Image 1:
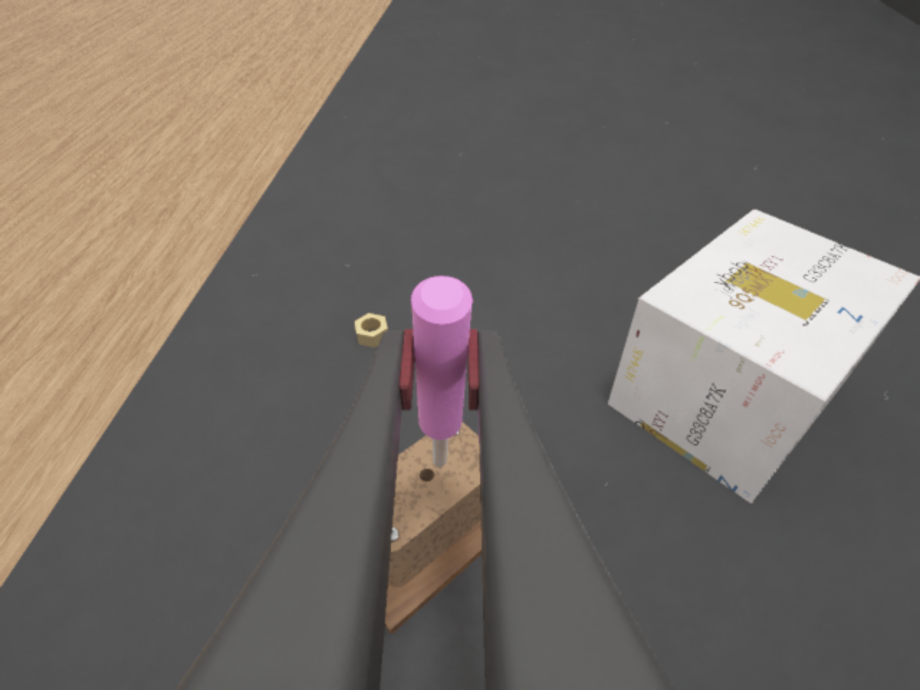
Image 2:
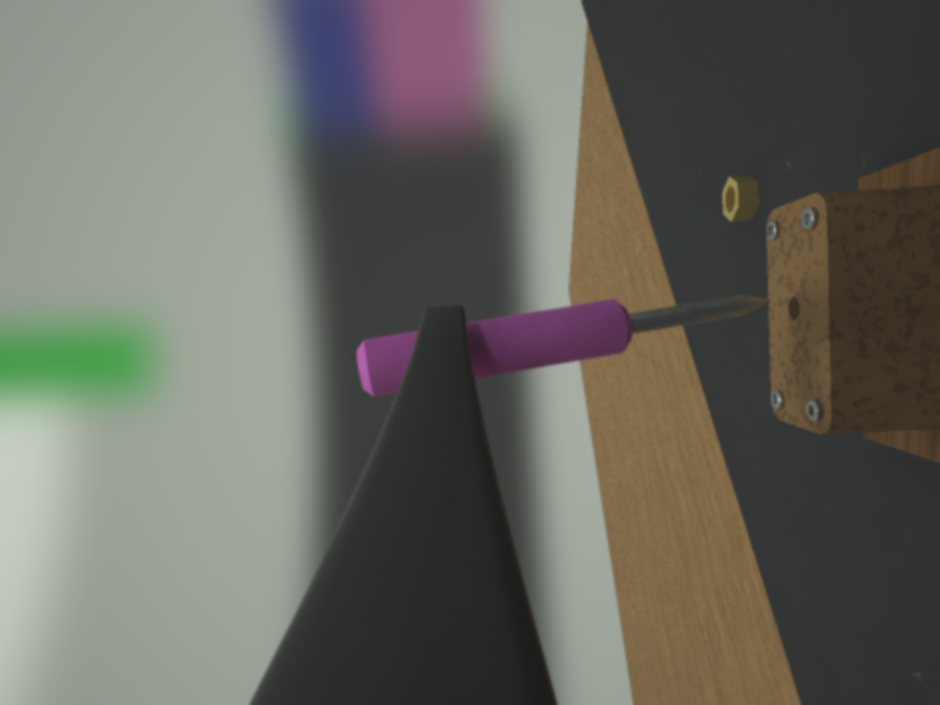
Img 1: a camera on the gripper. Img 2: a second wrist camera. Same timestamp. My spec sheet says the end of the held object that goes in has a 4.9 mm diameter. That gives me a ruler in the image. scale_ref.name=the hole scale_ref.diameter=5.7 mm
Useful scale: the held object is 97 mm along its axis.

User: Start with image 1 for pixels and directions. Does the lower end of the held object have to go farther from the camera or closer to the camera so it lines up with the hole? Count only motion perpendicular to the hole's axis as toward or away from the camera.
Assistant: Farther

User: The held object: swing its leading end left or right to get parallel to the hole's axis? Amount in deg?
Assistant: Right, 1°

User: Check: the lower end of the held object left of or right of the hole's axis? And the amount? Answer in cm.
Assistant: Right, 0.48 cm

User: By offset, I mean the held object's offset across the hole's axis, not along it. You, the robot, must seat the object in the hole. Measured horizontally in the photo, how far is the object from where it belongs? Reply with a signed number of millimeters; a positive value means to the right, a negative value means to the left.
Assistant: +4.8 mm

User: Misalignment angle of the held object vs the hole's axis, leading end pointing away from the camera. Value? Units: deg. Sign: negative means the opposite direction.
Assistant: 11

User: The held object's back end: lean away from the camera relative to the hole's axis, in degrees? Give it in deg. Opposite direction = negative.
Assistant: -11

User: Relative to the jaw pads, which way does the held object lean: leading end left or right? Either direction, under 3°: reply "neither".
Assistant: neither

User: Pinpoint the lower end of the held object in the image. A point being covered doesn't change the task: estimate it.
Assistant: [439, 468]

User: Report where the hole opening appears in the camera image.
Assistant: [426, 475]

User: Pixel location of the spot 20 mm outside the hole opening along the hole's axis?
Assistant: [424, 443]

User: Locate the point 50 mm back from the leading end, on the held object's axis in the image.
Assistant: [440, 400]

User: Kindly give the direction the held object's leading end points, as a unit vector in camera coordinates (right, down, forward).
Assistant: [-0.03, 0.55, 0.83]

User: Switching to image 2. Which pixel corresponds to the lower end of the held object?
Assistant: [769, 300]

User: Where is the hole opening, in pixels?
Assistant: [793, 308]

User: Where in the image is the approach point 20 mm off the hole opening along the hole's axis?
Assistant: [710, 313]

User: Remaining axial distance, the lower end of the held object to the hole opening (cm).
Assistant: 0.80 cm

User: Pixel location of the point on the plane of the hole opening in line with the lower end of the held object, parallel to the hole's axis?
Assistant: [803, 298]

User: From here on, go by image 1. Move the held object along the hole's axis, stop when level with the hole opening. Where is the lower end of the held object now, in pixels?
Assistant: [440, 480]

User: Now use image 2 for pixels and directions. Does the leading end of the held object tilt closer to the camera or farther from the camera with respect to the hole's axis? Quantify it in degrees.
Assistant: Farther, 10°

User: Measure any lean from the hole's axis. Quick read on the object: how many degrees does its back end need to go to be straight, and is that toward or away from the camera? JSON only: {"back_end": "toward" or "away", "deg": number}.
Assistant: {"back_end": "away", "deg": 10}
